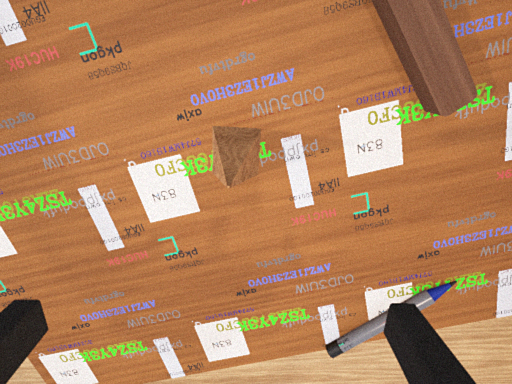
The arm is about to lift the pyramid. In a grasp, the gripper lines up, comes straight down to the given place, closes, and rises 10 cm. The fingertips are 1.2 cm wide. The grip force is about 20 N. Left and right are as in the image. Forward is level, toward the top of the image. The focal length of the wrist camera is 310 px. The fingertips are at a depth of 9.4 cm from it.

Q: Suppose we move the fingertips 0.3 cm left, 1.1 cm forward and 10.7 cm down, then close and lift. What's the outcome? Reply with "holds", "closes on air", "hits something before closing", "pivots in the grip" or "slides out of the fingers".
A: holds
